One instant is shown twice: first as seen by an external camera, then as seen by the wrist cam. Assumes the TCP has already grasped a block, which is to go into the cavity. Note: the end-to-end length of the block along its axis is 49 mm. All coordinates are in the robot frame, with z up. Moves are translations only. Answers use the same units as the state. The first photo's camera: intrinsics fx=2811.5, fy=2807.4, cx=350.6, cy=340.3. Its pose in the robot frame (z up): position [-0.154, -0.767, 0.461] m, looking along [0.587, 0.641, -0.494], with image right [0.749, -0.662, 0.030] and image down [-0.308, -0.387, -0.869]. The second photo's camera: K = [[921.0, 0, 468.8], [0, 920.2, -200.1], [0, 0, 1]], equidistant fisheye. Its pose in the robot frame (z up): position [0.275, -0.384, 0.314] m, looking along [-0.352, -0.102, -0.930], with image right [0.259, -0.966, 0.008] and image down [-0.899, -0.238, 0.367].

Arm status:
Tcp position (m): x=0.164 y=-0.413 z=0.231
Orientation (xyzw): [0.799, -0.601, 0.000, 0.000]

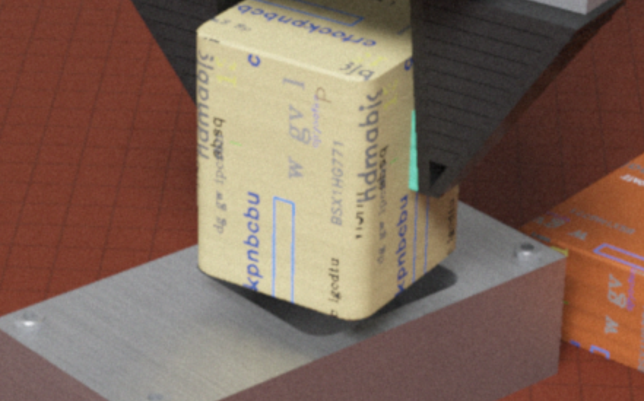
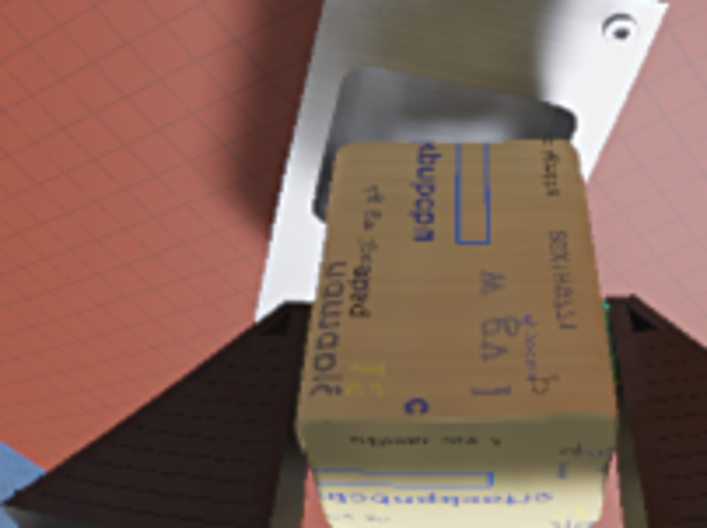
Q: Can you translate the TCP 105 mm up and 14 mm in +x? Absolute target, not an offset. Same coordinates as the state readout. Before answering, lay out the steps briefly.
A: Now at x=0.164 y=-0.413 z=0.231
Move by x=0.014 y=0.000 z=0.105
x: 0.164 + 0.014 = 0.178
y: -0.413 + 0.000 = -0.413
z: 0.231 + 0.105 = 0.336
So: x=0.178 y=-0.413 z=0.336
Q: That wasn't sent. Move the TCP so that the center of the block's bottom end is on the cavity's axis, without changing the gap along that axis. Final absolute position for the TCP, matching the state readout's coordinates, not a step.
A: x=0.168 y=-0.408 z=0.231
